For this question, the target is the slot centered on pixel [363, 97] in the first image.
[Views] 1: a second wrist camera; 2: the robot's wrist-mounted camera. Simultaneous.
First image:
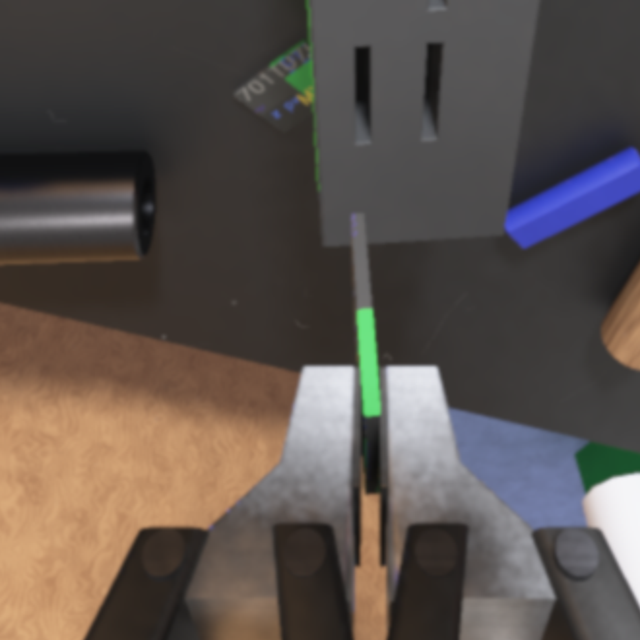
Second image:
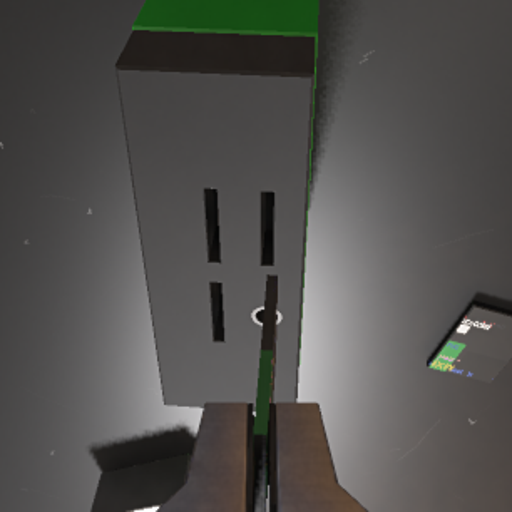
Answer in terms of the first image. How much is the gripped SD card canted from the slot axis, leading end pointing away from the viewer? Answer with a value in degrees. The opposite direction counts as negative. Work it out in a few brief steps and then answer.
If it were straight, the gripped SD card would be seen about 53° from end-on
It's seen about 54° from end-on
Its rear end leans 54 - 53 = 1° away from the viewer, so its leading end points toward the viewer
=> -1
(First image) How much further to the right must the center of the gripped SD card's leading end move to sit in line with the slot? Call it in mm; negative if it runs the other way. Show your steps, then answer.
Leading end at [358, 258], slot at [363, 97]
Gap along the axis ≈ 32.0 mm
Pushed straight in, it lands at [347, 127]
Its miss has a component of 18.1 px to the left
Scale that way ≈ 5.01 px/mm
Offset = 18.1 / 5.01 = 3.6 mm
=> 3.6
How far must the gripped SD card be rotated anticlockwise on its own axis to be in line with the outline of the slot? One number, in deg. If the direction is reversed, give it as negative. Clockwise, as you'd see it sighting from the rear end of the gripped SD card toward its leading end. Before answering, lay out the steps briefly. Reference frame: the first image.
Across its leading end, its midline runs from [351, 258] to [364, 258]
Matched to the slot, that would run from [351, 258] to [364, 258]
So it's rolled about 0°
=> 0
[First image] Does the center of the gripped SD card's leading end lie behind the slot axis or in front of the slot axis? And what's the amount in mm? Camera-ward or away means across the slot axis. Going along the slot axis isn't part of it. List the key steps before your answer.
The first image: leading end at [358, 258], slot at [363, 97]
The second image: leading end at [271, 316], slot at [267, 230]
Let g be the gap along the axis, d the offset away from the first image's camera, and s the offset to the right in the first image
s ≈ -3.6 mm
In the first image it looks 26.8 mm out along the axis: 0.66 g + 0.75 d + 0.01 s = 26.8
In the second image it looks 16.8 mm out along the axis: 0.7 g - 0.7 d + 0.09 s = 16.8
Solving: g = 32.0 mm, d = 7.6 mm
=> 7.6 mm behind
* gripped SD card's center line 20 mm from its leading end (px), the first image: [366, 372]
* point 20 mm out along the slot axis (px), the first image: [371, 172]
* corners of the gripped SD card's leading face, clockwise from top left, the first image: [351, 212], [364, 212], [364, 299], [352, 299]
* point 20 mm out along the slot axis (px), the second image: [260, 294]
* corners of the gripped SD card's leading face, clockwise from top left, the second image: [267, 273], [278, 274], [276, 355], [266, 354]
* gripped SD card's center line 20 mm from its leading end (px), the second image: [265, 407]
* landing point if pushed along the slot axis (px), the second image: [280, 207]
